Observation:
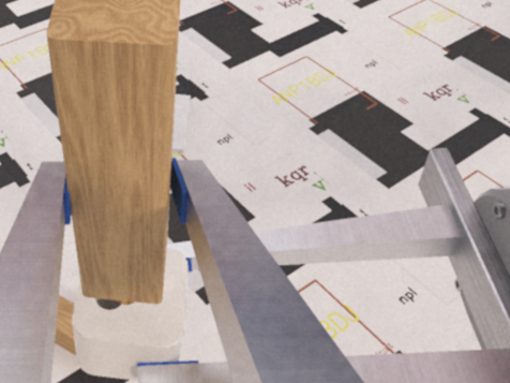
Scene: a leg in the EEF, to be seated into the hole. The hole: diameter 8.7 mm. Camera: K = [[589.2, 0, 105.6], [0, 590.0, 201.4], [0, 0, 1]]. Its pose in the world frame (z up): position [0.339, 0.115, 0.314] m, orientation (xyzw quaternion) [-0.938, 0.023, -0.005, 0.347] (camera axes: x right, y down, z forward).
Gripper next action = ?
Tilt the leg's tail end 7° away from the camera, pivoting on its leading end. Shift the leg 5.1 mm left and 3.9 mm away from the camera. Then guide it straight in.
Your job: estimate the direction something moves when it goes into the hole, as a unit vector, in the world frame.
[0.01, 0.01, -1.00]
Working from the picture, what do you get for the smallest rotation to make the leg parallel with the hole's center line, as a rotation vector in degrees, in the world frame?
[-7, 2, 0]
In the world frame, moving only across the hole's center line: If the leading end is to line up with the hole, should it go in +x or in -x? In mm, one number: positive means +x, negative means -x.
-4.8
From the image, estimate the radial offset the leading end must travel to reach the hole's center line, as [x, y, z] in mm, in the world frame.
[-4.8, 4.2, 0.0]
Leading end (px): (126, 292)
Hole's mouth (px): (109, 297)
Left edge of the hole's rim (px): (95, 297)
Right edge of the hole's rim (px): (123, 297)
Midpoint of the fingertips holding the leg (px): (121, 172)
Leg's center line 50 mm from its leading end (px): (123, 197)
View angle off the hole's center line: 31°
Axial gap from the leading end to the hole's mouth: 9.2 mm
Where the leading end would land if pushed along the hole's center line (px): (126, 308)
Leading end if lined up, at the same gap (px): (109, 281)
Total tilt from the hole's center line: 7°
